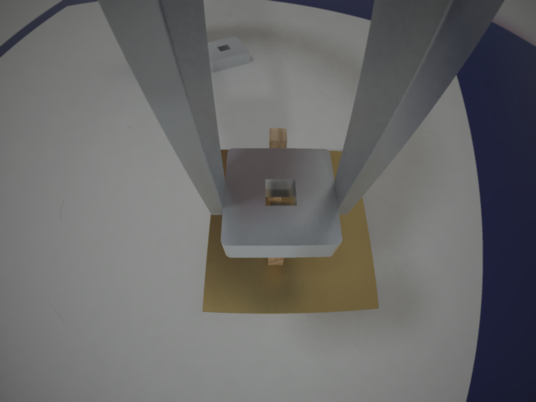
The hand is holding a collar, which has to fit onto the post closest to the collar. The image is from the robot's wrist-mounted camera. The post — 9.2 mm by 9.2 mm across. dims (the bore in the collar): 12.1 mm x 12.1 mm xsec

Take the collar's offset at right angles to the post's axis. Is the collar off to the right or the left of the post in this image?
The left

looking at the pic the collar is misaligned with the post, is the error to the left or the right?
to the left

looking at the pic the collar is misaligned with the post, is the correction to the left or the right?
to the right
